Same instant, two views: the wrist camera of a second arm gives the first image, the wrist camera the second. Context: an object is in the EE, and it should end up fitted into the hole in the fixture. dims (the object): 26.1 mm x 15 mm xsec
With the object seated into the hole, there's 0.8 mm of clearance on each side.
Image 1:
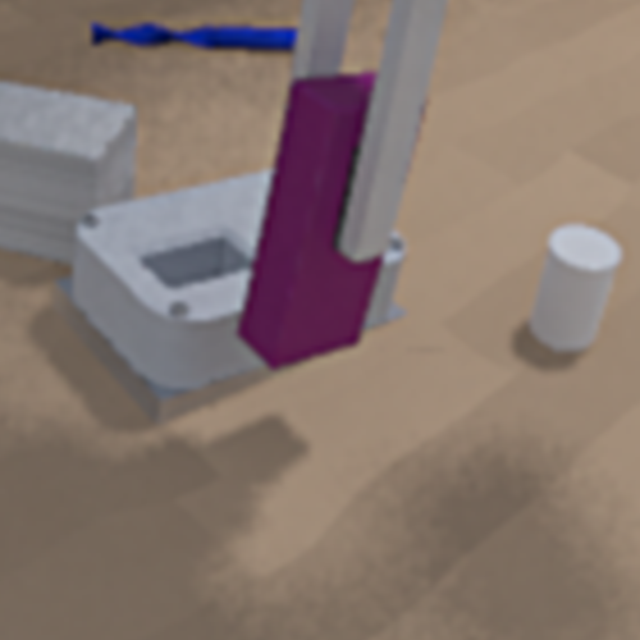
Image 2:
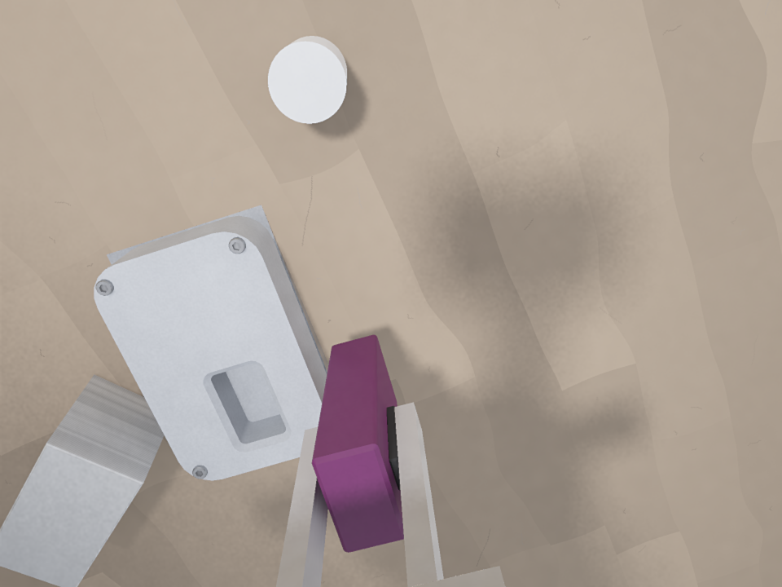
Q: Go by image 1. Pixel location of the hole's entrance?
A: [198, 256]

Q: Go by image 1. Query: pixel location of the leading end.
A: [297, 342]

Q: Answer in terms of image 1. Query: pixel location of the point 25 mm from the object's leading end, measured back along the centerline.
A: [321, 250]

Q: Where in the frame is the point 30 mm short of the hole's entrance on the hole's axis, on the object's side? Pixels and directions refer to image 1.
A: [214, 151]

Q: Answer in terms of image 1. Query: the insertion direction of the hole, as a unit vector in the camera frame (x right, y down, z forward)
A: [-0.11, 0.89, 0.44]

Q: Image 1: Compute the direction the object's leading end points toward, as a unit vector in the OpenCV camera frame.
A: [-0.14, 0.89, 0.43]

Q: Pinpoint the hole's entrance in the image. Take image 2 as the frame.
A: [248, 408]

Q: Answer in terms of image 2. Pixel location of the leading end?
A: [364, 374]

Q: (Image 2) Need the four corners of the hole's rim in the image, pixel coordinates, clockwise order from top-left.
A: [207, 379], [256, 364], [287, 435], [240, 448]

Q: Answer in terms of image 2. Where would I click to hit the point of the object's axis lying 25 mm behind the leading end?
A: [363, 413]

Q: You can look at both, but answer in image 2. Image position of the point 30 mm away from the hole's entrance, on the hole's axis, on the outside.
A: [227, 464]

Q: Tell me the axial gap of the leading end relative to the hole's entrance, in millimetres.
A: 0.7

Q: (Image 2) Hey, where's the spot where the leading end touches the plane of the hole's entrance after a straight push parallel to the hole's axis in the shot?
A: [364, 373]

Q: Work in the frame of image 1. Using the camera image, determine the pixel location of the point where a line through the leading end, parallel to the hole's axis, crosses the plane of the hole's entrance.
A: [297, 344]

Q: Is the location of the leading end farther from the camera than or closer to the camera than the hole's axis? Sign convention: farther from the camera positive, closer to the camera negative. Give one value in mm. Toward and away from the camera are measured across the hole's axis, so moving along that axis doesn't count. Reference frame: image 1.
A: -30.0

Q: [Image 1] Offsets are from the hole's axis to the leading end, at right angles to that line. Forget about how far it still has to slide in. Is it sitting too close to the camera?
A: Yes

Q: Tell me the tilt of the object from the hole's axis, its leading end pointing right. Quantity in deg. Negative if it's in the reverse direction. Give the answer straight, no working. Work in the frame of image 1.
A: -2

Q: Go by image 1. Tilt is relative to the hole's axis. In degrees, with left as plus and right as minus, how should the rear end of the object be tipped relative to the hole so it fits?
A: +2°

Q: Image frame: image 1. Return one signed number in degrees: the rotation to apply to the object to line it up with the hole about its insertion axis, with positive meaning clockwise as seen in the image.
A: -2

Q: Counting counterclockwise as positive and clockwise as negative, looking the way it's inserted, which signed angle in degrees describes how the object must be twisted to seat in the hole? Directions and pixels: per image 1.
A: 2°

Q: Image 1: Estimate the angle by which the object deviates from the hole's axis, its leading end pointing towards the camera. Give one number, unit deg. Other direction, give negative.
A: 1

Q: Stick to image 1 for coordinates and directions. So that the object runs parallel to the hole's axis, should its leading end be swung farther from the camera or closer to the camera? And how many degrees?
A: 1° farther
